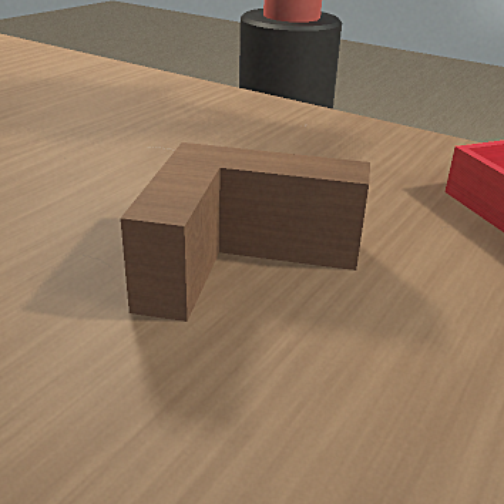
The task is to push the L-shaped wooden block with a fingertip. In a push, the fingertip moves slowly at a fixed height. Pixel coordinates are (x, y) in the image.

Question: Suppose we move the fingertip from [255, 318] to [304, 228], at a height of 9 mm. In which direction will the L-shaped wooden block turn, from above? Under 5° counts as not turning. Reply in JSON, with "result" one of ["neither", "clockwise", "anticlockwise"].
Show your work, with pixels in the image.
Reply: In the image, it goes mostly up.
The center of mass is at [235, 216]. Projected to the push's height, it's at [234, 236].
The push's line passes right of the center of mass.
Pushing up, right of the center of mass, turns it counterclockwise.
Answer: {"result": "anticlockwise"}
